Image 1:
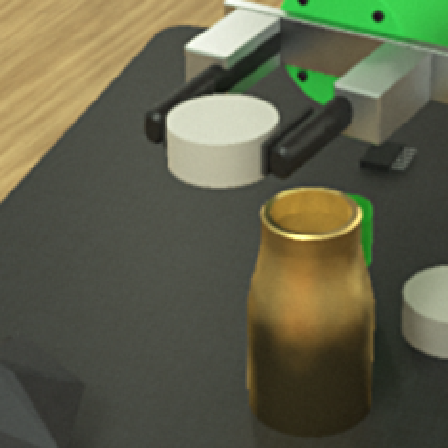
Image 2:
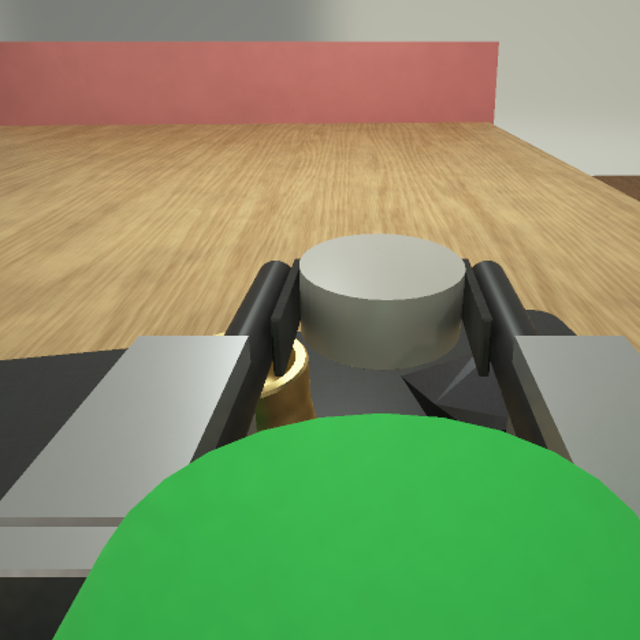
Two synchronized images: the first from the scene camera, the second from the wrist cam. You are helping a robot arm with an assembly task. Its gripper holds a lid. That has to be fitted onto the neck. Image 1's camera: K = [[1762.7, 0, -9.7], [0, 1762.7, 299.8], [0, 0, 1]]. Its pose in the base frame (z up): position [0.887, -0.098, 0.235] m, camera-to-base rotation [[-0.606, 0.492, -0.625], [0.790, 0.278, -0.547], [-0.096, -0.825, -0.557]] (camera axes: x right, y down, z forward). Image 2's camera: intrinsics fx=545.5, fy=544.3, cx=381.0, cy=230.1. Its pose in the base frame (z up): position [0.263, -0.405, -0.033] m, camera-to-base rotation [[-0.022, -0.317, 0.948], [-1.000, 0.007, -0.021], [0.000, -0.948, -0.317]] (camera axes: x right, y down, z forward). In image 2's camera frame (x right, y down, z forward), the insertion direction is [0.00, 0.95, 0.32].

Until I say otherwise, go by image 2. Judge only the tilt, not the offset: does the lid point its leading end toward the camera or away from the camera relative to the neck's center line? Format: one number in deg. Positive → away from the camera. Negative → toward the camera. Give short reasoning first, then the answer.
If it were straight, the lid would be seen about 62° from end-on
It's seen about 60° from end-on
Its top leans 62 - 60 = 2° toward the camera, so its leading end points away from the camera
Answer: 2

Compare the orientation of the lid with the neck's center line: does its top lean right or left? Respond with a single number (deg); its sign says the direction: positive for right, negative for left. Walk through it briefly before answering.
Leading end at [380, 325]
10 mm back along its center line: [381, 290]
If it were straight, that would be at [380, 290]
The difference has a component of 0.9 px right
At about 3.86 px/mm, that's 0.9 / 3.86 = 0.2 mm
Its top leans asin(0.2 / 10) = 1° that way, so its leading end points left
Answer: 1
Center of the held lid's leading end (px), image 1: [223, 161]
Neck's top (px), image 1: [311, 211]
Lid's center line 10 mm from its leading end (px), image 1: [222, 138]
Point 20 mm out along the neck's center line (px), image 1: [311, 164]
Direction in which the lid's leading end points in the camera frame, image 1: [0.10, 0.84, 0.53]
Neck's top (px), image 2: [240, 360]
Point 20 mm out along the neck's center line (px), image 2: [233, 292]
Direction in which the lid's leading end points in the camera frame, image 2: [-0.03, 0.94, 0.34]
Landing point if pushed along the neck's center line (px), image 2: [380, 360]
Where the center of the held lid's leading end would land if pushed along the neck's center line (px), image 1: [224, 185]

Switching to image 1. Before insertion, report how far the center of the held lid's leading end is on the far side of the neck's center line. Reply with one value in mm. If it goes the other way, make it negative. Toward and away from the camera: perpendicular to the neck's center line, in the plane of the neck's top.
19.8
